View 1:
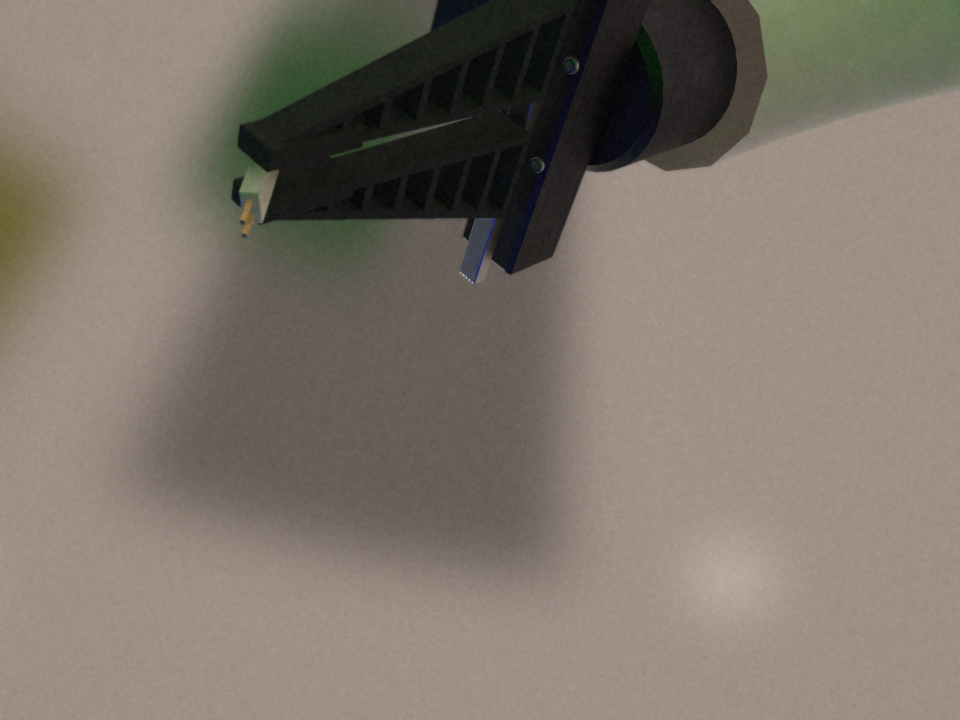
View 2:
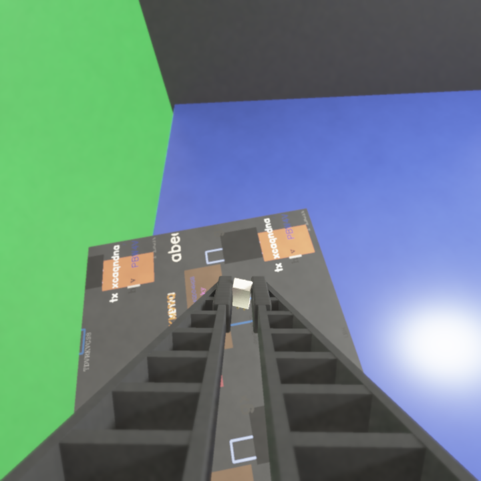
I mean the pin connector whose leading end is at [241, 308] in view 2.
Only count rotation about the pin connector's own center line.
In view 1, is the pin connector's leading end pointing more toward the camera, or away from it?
Toward
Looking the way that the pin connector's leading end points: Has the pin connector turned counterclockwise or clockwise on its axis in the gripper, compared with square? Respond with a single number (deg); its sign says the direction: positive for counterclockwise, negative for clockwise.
-12
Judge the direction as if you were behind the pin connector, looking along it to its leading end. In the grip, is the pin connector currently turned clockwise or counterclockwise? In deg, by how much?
12° clockwise
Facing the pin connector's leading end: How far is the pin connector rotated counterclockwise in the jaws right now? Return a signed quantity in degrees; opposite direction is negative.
12
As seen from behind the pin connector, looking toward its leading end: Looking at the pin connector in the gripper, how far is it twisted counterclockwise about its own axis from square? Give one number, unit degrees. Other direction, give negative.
-12
